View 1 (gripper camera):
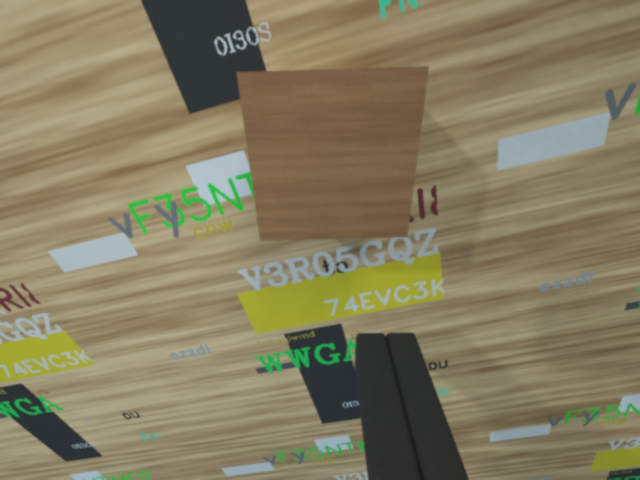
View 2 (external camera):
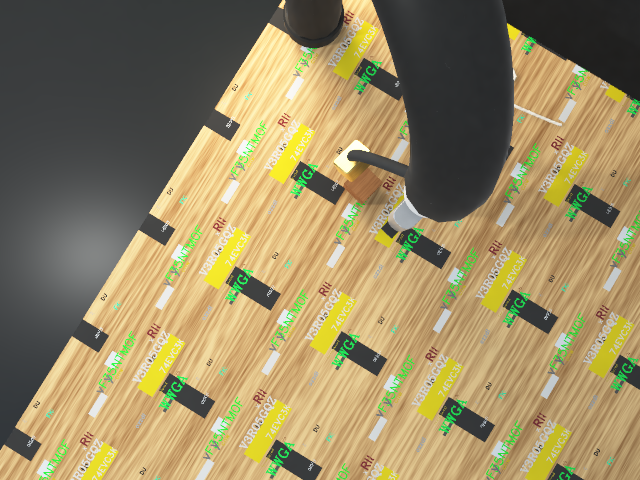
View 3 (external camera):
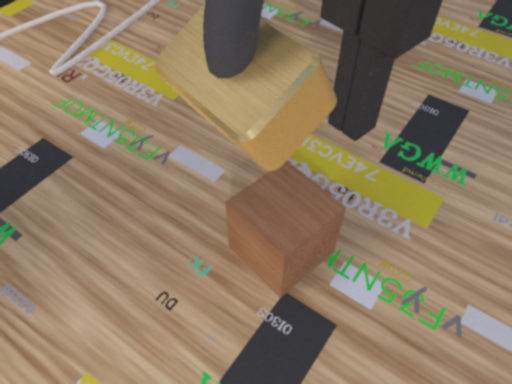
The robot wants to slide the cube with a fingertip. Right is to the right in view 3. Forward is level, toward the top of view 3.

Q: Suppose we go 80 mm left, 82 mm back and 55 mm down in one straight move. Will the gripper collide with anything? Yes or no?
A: Yes
